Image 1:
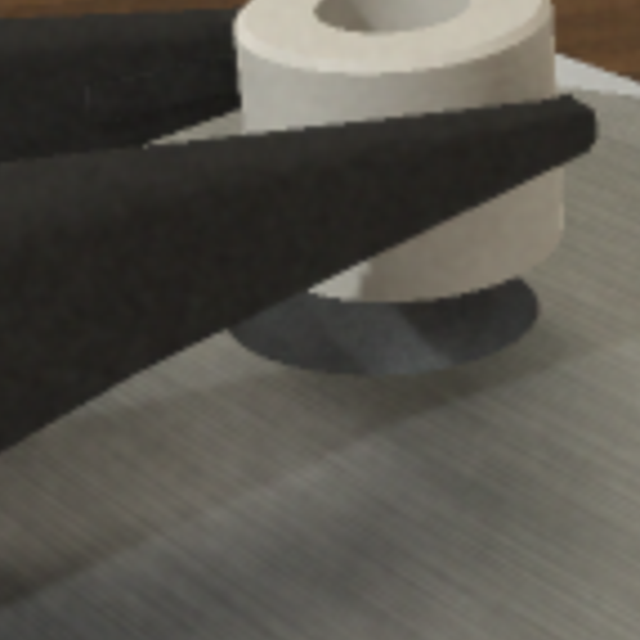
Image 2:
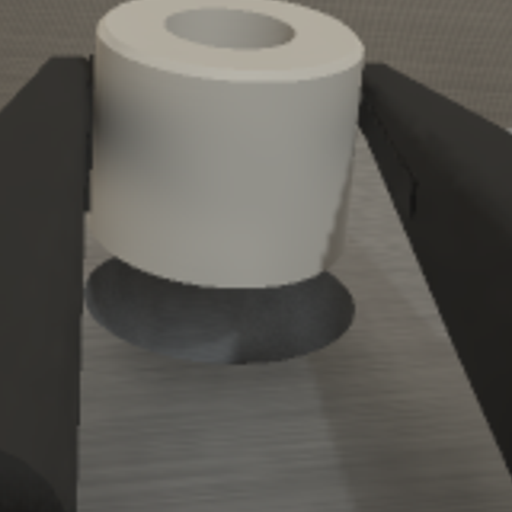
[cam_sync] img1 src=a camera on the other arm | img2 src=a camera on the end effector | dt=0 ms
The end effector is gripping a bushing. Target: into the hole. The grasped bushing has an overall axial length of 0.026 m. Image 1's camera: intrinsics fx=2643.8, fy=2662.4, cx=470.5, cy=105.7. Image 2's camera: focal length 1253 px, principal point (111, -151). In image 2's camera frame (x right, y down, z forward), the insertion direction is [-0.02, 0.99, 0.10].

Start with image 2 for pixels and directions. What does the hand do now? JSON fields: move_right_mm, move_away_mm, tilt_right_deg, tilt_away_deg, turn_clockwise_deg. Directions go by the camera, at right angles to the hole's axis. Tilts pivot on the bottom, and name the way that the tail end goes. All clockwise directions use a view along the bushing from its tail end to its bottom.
{"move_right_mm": 0.6, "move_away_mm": -3.7, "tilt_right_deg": -2, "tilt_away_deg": 3, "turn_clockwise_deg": 0}
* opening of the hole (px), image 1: (382, 309)
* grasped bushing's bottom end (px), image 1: (410, 232)
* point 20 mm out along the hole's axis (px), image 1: (376, 136)
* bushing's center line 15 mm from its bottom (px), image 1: (400, 105)
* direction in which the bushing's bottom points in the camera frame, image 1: [0.06, 0.92, 0.38]
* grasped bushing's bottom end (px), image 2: (215, 222)
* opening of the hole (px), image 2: (218, 295)
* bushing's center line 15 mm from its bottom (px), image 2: (223, 113)
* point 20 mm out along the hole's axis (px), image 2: (222, 143)
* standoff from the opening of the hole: 8.2 mm
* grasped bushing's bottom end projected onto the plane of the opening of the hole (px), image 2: (213, 281)
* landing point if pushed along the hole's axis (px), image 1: (412, 301)
